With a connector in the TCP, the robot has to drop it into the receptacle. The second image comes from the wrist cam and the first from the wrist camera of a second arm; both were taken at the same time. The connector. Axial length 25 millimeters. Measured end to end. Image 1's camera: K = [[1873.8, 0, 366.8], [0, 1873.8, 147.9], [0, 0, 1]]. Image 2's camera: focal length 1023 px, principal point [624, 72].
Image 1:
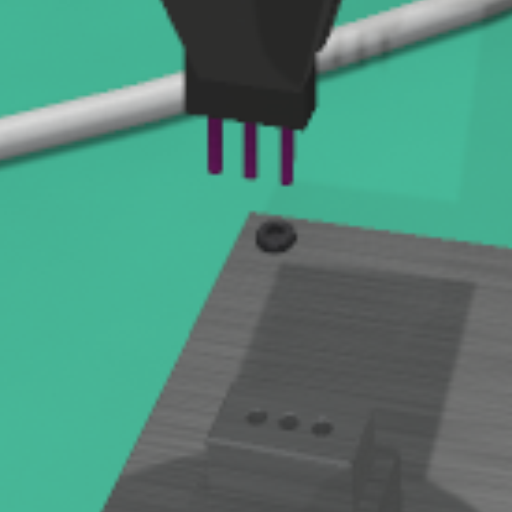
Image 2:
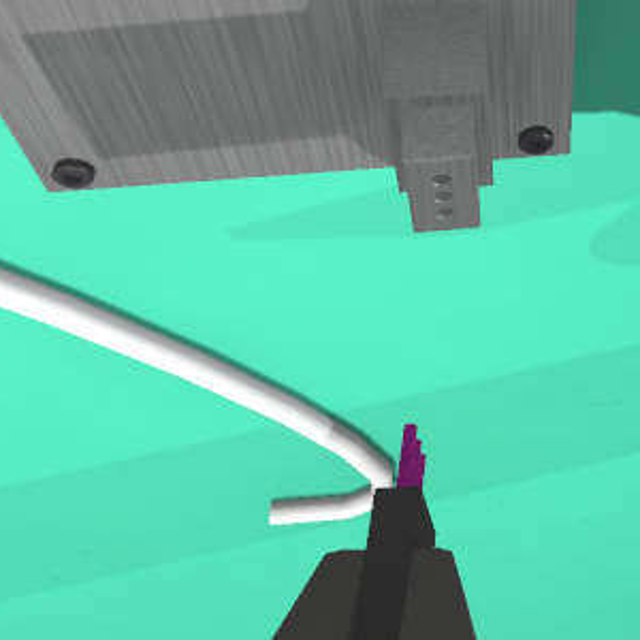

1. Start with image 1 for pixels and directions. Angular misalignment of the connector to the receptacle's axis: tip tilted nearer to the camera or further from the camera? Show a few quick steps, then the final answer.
Tip at [250, 176]
10 mm back along its center line: [250, 84]
If it were straight, that would be at [241, 91]
The difference has a component of 6.0 px further from the camera
At about 6.29 px/mm, that's 6.0 / 6.29 = 1.0 mm
Its back end leans asin(1.0 / 10) = 6° that way, so its tip points nearer to the camera
Answer: nearer

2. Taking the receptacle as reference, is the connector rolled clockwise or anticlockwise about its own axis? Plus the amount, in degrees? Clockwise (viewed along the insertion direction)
anticlockwise, 3°

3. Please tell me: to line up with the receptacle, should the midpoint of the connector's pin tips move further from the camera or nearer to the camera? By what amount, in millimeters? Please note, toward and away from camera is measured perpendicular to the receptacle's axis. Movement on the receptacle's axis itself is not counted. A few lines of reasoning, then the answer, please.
Image 1: tip at [250, 176], receptacle at [289, 421]
Image 2: tip at [415, 441], receptacle at [443, 197]
Let g be the gap along the axis, d the offset away from image 1's camera, and s the offset to the right in image 1
s ≈ -1.2 mm
In image 1 it looks 23.4 mm out along the axis: 0.7 g + 0.71 d = 23.4
In image 2 it looks -3.7 mm across the axis (right is positive): -0.91 d - 0.41 s = -3.7
Solving: g = 28.8 mm, d = 4.6 mm
Answer: nearer, 4.6 mm

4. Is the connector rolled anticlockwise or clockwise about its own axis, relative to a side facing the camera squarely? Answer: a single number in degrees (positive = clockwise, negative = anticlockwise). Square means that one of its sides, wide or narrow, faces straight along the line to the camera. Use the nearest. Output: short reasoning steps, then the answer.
Across its tip, its midline runs from [209, 169] to [293, 182]
Square to the camera, that would run from [207, 176] to [294, 176]
So it's rolled about 15° clockwise
Answer: 15

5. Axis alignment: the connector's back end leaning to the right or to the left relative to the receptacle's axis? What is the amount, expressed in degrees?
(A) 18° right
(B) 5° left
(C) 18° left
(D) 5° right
D
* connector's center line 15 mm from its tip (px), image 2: [396, 594]
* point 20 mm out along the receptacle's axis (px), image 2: [448, 348]
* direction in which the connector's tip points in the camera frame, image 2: [-0.02, -0.72, 0.70]
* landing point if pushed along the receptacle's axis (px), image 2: [413, 212]
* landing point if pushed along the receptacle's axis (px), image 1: [274, 391]
